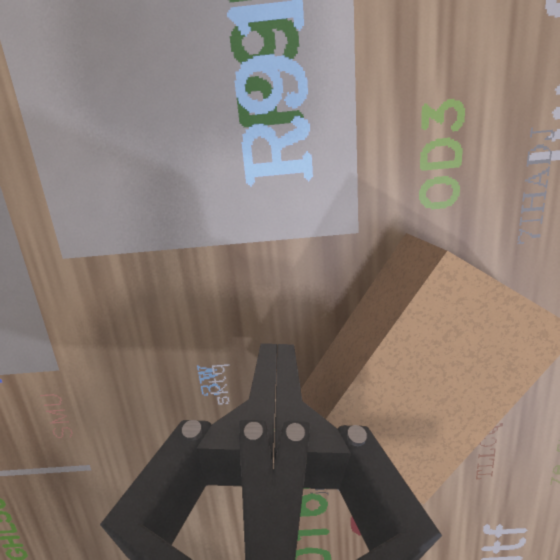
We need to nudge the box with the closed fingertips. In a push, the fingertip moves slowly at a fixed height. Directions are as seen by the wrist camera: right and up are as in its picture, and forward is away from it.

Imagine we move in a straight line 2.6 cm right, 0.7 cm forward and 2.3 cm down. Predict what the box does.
It slides, and turns counterclockwise by about 30° (seen from above).

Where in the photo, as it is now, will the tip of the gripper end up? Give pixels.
[348, 423]

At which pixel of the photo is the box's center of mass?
[415, 366]

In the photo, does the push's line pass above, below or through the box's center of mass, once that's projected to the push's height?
Below it

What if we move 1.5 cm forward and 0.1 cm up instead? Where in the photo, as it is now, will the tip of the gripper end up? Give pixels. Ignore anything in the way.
[277, 351]

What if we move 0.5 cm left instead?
[261, 364]
